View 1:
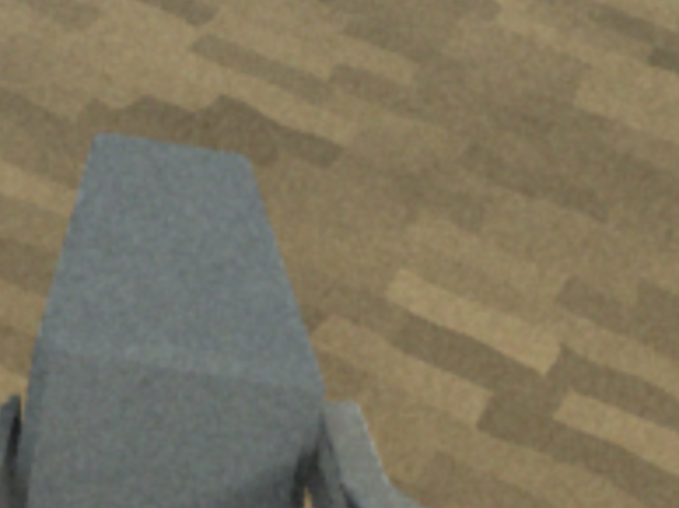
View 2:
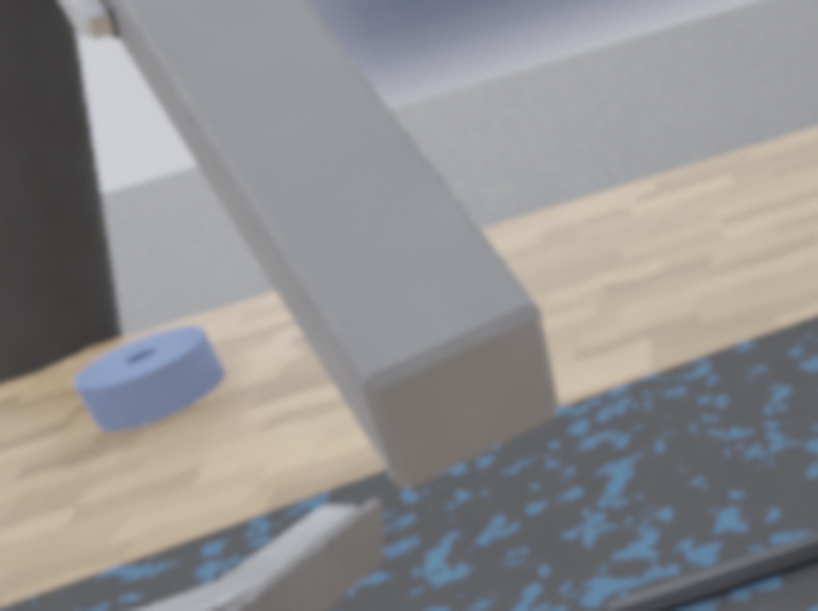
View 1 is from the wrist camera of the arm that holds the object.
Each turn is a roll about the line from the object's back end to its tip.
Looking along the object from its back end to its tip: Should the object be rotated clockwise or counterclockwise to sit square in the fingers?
counterclockwise
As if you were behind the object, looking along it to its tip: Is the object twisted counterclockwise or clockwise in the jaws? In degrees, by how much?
9° clockwise
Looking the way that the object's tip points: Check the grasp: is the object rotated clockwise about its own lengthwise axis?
yes
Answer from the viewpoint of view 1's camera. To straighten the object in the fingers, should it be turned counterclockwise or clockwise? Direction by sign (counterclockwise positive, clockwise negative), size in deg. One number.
+9
